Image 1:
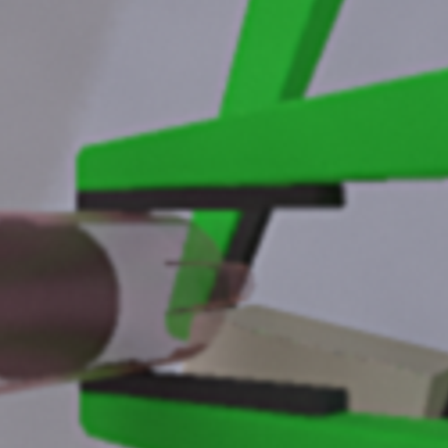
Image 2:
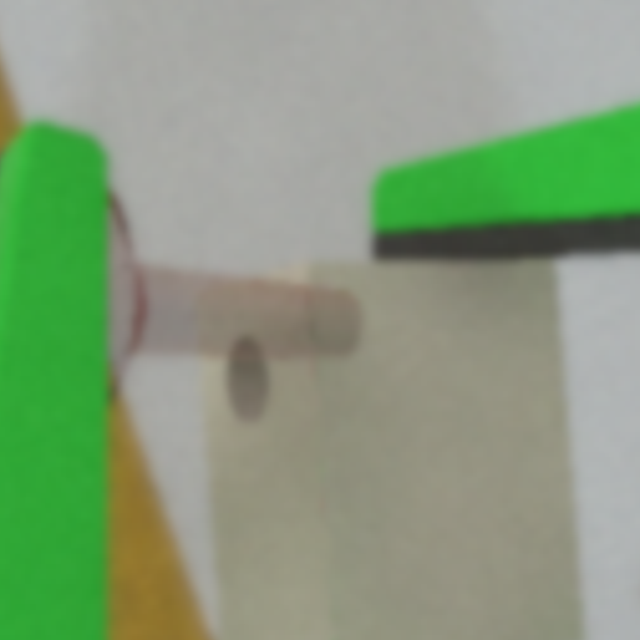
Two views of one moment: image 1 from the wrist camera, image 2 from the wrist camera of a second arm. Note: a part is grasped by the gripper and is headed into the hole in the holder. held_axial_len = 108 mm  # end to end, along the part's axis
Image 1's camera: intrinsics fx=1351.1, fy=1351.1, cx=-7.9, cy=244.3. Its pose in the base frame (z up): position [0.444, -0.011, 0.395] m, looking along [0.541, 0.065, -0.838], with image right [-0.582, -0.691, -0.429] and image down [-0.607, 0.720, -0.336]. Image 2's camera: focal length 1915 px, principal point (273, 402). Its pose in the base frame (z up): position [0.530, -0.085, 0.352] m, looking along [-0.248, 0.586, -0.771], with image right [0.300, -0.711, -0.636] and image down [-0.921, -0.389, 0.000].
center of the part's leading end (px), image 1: (237, 282)
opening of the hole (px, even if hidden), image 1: (234, 407)
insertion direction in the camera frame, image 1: [0.51, -0.02, 0.86]
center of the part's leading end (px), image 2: (344, 324)
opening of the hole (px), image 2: (247, 380)
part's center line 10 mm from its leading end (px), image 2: (199, 314)
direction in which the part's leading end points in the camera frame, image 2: [0.88, 0.04, 0.48]
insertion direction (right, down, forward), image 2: [0.87, -0.05, 0.49]
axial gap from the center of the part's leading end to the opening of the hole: 0.3 mm
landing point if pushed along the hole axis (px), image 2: (349, 324)
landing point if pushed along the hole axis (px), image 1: (238, 282)
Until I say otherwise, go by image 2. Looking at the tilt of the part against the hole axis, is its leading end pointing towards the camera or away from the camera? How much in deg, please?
towards, 0.9°
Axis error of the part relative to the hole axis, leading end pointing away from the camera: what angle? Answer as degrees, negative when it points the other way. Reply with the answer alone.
-0.9
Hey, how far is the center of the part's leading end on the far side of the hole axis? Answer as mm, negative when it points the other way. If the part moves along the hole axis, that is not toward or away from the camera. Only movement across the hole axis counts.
-13.4
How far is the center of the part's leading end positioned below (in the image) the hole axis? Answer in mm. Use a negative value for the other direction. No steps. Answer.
-3.4
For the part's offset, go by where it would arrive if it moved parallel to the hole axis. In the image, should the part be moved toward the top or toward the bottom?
Bottom
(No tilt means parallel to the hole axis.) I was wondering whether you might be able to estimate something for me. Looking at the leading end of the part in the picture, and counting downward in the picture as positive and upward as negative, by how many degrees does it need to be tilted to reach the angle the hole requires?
-4.8°
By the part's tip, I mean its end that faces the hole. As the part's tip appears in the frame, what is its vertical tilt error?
Tip tilted down
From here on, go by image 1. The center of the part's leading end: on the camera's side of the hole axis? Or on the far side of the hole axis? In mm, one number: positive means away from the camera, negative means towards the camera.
-4.0
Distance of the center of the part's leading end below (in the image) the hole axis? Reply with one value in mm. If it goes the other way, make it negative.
-13.2
